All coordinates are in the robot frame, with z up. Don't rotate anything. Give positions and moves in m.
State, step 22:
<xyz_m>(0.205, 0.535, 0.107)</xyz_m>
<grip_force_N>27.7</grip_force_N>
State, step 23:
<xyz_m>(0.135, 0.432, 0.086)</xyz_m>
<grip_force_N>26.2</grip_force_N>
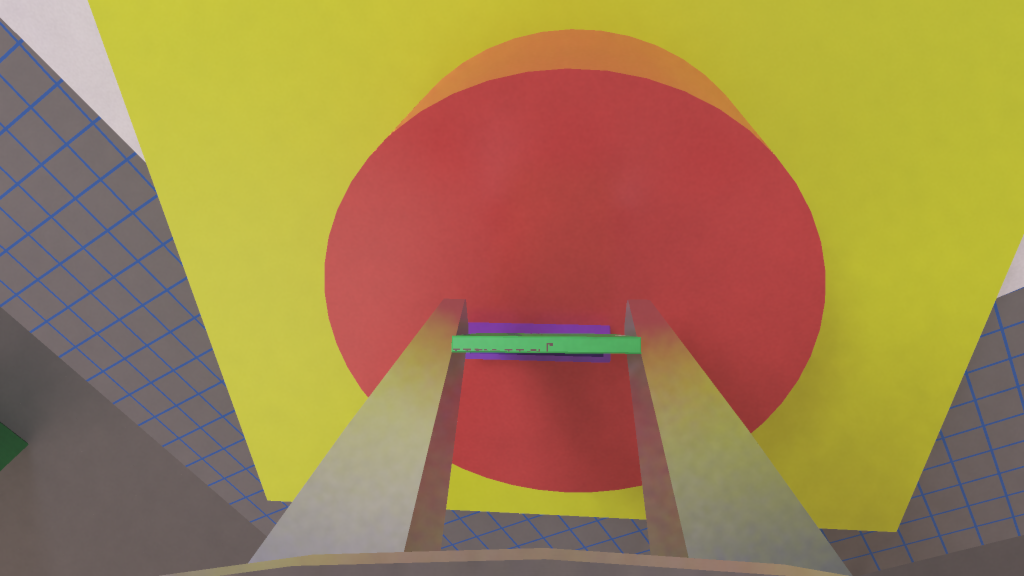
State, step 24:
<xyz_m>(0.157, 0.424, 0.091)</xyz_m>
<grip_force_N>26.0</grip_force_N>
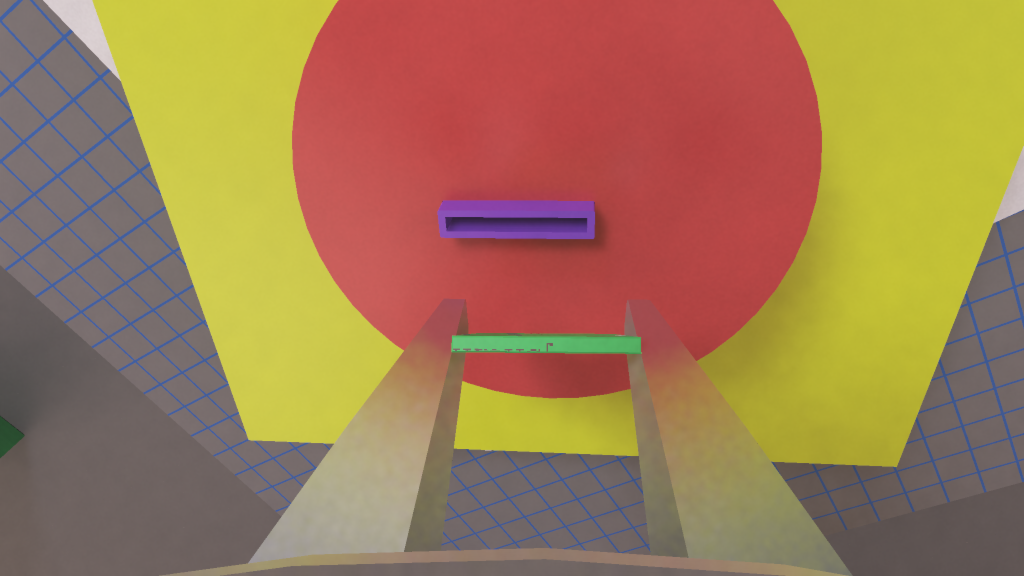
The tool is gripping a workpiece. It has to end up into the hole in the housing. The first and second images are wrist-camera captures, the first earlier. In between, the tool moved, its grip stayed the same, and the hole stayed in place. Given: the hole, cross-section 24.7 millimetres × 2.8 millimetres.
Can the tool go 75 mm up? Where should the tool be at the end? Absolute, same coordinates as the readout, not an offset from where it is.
(0.157, 0.424, 0.166)
